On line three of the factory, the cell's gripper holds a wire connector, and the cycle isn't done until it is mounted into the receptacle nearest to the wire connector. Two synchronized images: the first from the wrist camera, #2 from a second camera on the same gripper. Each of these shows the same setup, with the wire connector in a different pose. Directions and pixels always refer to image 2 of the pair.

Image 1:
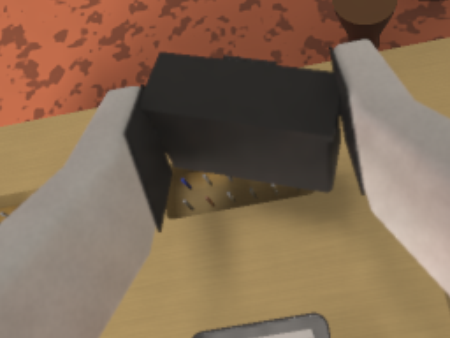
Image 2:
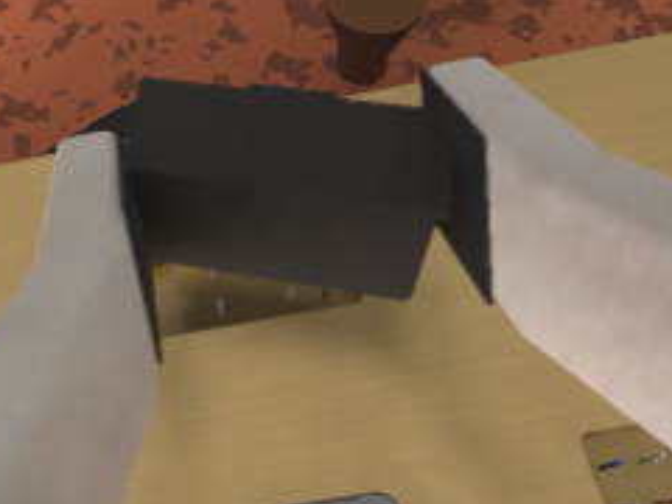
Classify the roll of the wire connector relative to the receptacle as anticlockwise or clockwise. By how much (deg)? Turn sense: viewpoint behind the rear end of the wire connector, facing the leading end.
clockwise, 20°
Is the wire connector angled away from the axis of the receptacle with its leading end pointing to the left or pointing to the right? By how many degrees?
left, 1°
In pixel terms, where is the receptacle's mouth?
x=233, y=278
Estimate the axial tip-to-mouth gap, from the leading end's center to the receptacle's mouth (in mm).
15 mm

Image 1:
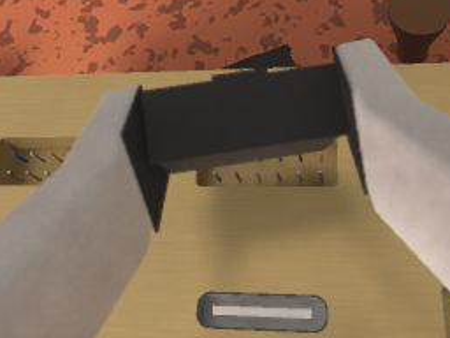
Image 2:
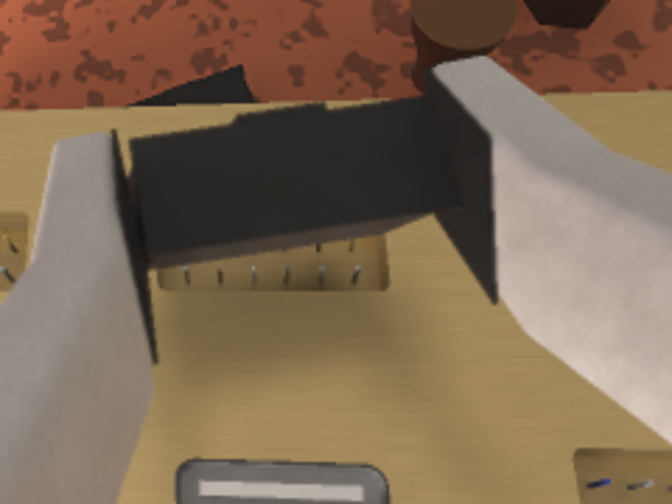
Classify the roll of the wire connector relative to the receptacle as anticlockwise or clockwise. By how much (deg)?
anticlockwise, 11°
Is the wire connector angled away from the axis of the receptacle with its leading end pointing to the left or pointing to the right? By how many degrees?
left, 11°
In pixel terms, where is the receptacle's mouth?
x=270, y=248
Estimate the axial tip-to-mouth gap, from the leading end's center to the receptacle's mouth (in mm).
23 mm

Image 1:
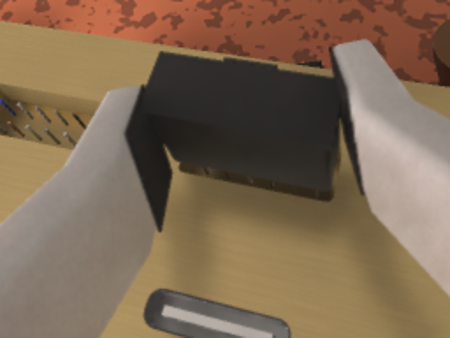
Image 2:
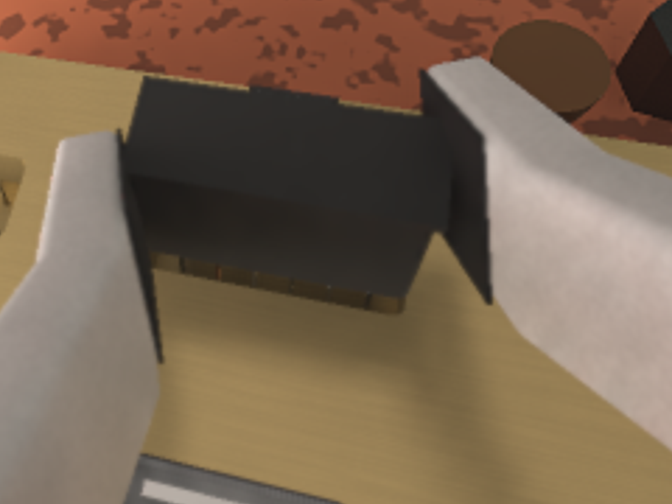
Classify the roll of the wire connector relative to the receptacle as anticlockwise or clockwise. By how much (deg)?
0°
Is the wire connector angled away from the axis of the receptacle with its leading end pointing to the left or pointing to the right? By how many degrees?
0°
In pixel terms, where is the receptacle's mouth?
x=277, y=246
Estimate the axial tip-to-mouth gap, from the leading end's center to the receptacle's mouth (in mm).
7 mm

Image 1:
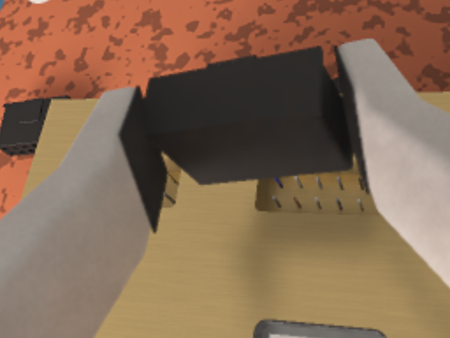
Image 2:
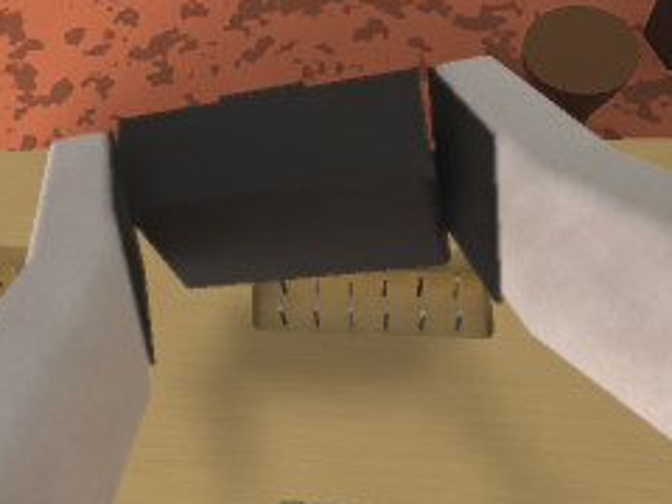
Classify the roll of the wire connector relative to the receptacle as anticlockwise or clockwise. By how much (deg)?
anticlockwise, 3°
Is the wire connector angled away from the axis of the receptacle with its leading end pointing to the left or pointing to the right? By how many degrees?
right, 9°
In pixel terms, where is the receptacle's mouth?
x=367, y=291
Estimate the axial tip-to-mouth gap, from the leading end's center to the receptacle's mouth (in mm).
29 mm
